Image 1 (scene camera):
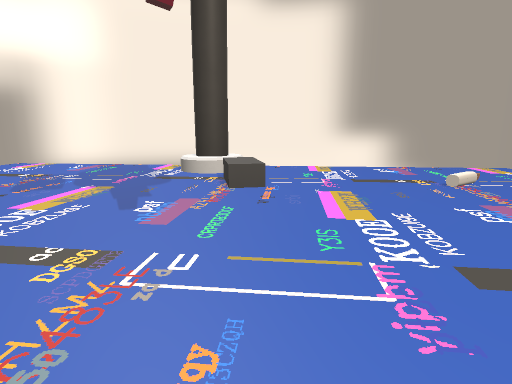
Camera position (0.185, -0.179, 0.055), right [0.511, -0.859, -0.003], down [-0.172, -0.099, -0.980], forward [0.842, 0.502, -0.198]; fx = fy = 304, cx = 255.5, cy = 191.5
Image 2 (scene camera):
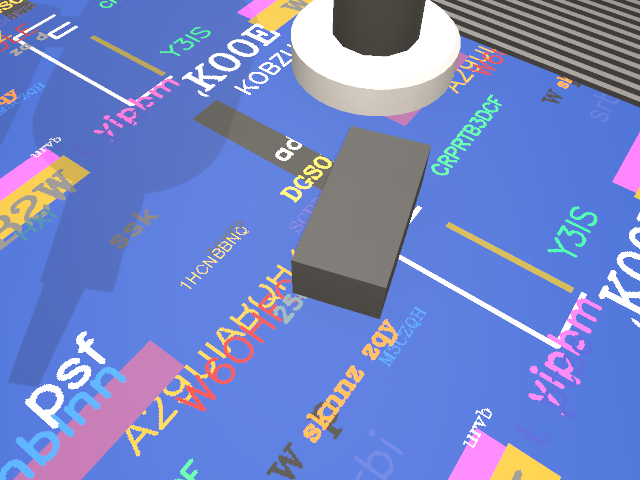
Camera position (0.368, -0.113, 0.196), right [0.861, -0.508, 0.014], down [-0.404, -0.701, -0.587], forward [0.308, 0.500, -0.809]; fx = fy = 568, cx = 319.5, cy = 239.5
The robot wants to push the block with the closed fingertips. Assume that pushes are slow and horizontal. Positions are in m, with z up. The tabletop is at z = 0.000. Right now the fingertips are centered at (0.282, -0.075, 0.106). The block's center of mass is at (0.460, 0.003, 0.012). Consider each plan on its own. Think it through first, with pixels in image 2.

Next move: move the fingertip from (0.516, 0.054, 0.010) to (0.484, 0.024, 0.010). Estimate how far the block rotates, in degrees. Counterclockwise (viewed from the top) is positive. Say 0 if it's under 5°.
Center of mass: (364, 216)
Path: (402, 102) to (382, 165)
Looking along the push, its line passes 0.001 m left of the center of mass.
That leaves almost no lever to turn it.
Answer: 0

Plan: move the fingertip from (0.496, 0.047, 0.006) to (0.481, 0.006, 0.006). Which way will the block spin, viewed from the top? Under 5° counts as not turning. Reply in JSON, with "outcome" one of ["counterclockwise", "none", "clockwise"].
Center of mass: (364, 216)
Path: (375, 133) to (398, 200)
Looking along the push, its line passes 0.018 m left of the center of mass.
Pushing on the left turns it clockwise.
Answer: {"outcome": "clockwise"}

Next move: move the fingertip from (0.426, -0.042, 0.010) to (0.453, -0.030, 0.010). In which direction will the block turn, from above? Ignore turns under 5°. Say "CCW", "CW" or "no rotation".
Center of mass: (364, 216)
Path: (351, 339) to (393, 284)
Looking along the push, its line passes 0.026 m right of the center of mass.
Pushing on the right turns it counterclockwise.
Answer: CCW
